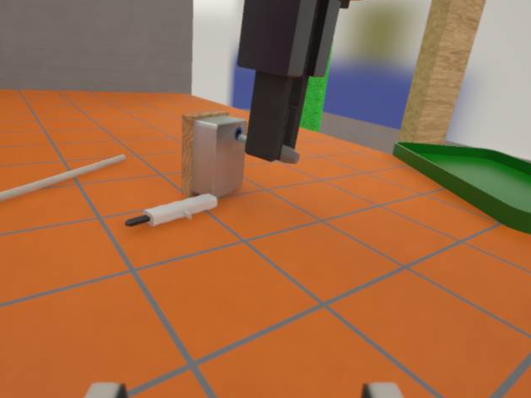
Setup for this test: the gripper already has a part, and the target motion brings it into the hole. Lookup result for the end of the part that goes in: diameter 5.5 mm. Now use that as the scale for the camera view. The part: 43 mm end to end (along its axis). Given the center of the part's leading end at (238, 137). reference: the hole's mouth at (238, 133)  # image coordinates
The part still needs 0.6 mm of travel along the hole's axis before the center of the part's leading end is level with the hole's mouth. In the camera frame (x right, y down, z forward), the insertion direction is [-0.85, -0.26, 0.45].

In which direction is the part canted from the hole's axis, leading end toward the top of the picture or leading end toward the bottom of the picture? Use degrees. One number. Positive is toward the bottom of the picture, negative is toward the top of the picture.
-7
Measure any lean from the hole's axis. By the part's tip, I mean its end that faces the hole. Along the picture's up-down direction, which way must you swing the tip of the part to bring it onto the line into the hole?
Downward
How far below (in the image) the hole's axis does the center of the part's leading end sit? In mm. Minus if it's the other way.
2.4
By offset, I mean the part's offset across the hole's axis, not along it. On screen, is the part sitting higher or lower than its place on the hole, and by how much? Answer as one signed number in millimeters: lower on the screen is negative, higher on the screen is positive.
-2.4 mm
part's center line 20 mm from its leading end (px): (264, 146)
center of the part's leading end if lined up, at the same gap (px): (239, 133)
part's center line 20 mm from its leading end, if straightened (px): (264, 143)
